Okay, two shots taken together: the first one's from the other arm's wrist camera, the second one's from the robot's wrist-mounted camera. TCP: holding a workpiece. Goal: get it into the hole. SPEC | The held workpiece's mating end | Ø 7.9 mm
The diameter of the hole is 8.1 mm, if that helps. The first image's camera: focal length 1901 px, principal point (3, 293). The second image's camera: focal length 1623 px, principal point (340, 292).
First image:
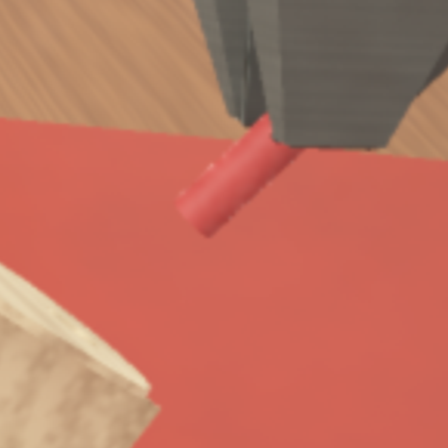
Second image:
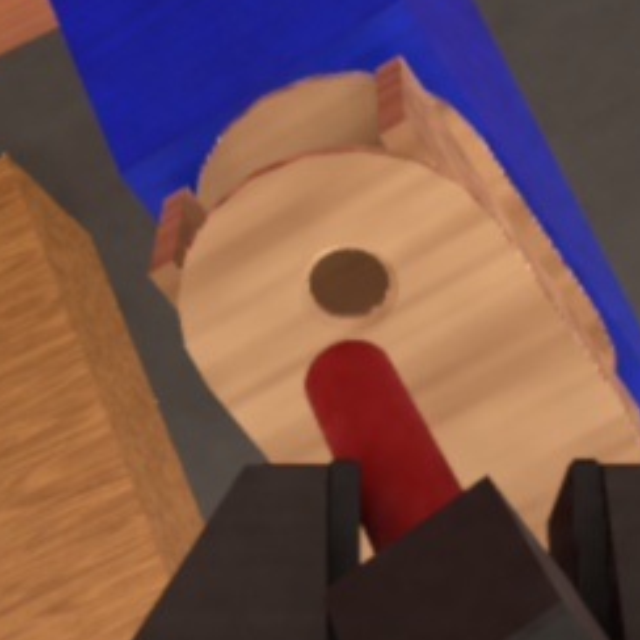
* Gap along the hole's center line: 24.1 mm
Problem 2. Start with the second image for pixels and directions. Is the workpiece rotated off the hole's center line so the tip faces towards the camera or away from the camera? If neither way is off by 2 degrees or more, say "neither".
Away
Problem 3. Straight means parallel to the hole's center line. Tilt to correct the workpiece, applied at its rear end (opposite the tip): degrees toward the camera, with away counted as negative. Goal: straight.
-6°
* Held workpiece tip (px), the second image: (349, 381)
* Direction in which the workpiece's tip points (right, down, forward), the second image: [-0.22, -0.40, 0.89]
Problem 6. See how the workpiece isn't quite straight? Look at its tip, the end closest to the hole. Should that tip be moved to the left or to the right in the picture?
Right
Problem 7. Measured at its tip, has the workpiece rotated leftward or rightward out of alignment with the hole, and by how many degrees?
Leftward, 12°
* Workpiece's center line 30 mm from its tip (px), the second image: (445, 574)
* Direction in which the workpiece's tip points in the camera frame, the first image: [-0.70, 0.66, 0.27]
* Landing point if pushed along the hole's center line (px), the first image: (95, 343)
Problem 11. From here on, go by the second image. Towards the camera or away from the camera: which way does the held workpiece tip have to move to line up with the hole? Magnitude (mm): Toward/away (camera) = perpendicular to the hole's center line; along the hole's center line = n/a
Away, 4.5 mm
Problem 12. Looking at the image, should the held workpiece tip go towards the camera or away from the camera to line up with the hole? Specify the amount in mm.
Away, 4.5 mm
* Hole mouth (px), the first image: (72, 327)
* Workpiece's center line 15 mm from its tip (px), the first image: (264, 151)
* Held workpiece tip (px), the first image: (192, 219)
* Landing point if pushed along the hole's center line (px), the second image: (348, 248)
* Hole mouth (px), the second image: (349, 288)
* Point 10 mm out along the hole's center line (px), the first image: (113, 275)
